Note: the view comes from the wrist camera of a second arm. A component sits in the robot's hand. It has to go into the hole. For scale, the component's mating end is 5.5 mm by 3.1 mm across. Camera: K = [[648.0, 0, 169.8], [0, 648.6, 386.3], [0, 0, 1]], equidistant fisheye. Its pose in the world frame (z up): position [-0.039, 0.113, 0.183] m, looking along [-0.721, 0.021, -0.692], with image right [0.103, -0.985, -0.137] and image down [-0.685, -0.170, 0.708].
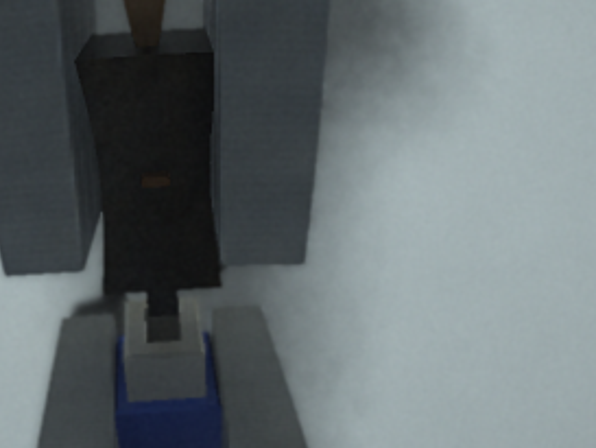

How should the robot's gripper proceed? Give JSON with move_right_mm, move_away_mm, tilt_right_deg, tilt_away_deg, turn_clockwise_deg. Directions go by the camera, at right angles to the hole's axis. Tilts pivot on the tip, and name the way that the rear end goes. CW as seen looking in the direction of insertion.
{"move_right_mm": -0.2, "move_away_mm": 0.2, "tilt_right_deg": 0, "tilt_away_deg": 0, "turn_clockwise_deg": 0}
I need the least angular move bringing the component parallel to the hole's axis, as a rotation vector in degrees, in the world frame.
[0, 0, 0]
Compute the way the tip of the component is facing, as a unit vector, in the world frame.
[-0.98, -0.16, 0.07]
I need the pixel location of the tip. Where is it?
(162, 301)
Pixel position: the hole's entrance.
(162, 323)
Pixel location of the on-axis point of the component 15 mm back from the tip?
(154, 163)
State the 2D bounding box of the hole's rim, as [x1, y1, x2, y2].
[143, 306, 182, 343]
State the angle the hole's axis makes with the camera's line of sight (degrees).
55
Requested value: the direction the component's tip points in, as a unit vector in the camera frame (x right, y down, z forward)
[0.04, 0.75, 0.66]
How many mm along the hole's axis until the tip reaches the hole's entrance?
3 mm
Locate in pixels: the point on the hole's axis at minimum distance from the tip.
(160, 300)
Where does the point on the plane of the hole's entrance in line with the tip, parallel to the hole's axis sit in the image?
(164, 325)
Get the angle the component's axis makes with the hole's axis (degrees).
0
